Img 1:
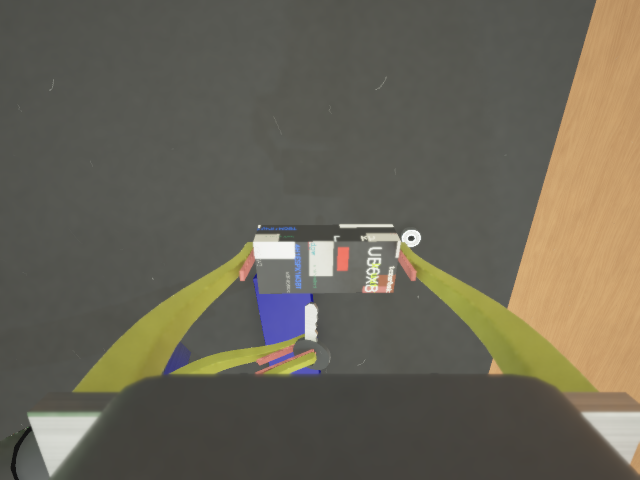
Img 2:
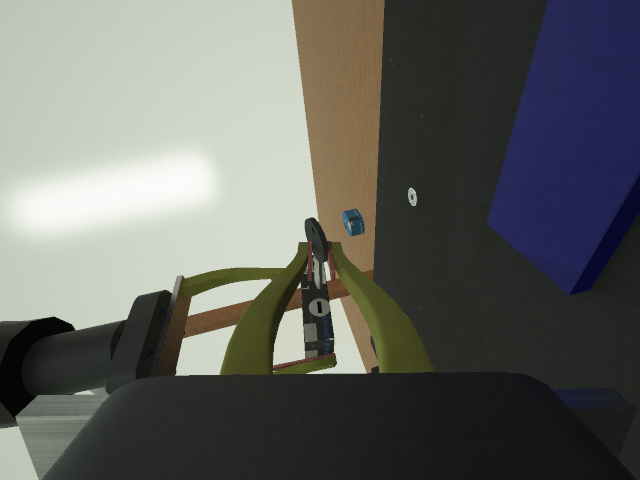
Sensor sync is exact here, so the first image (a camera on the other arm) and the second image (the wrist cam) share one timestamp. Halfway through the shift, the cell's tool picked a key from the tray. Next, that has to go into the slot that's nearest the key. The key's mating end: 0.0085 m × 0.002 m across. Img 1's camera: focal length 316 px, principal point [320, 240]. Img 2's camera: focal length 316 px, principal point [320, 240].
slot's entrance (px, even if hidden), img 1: [303, 281]
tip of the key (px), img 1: [312, 303]
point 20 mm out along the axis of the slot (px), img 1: [304, 307]
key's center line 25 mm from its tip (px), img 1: [311, 334]
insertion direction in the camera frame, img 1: [0.00, -0.87, -0.49]
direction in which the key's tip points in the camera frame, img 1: [0.02, -0.89, -0.46]
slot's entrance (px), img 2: [319, 307]
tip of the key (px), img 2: [318, 286]
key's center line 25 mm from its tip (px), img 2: [317, 261]
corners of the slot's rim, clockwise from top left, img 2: [316, 301], [320, 301], [322, 312], [318, 313]
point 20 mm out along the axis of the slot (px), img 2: [319, 288]
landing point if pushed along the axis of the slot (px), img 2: [318, 301]
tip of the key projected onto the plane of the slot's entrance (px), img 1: [312, 281]

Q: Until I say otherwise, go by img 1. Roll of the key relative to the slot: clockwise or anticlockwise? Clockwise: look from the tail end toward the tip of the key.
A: anticlockwise

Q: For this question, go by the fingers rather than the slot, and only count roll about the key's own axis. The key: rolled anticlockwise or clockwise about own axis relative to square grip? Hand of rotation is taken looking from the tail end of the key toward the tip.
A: anticlockwise

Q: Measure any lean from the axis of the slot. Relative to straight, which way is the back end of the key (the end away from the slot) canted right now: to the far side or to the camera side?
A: Camera side

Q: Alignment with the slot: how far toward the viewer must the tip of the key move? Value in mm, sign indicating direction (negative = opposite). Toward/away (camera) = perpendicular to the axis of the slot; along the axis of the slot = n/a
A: -0.4
